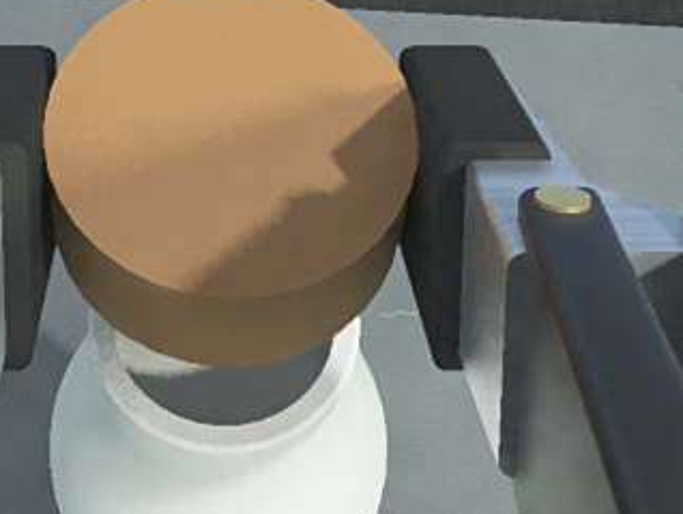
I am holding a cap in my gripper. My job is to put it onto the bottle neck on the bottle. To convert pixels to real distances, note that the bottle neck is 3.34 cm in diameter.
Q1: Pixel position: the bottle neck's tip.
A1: (223, 315)
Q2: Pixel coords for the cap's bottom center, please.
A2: (226, 201)
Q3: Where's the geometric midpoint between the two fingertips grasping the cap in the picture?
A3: (227, 141)
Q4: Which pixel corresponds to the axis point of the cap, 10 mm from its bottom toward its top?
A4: (229, 153)
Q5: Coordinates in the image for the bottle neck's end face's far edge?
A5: (228, 199)
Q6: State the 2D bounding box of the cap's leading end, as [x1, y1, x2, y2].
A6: [53, 59, 400, 367]
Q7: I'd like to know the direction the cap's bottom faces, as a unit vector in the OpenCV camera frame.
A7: [-0.02, 0.66, 0.75]
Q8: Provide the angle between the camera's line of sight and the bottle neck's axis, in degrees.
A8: 25 degrees
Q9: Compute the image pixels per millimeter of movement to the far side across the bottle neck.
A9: 7.7
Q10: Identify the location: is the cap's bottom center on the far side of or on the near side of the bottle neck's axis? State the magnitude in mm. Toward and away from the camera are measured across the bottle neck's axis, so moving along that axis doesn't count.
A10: Far side, 2 mm
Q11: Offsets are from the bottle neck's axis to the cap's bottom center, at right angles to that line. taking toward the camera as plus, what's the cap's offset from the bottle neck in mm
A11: -2 mm
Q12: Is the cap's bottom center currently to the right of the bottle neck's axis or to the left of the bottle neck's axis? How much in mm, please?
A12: 0 mm
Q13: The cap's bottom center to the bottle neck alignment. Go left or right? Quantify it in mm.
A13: 0 mm
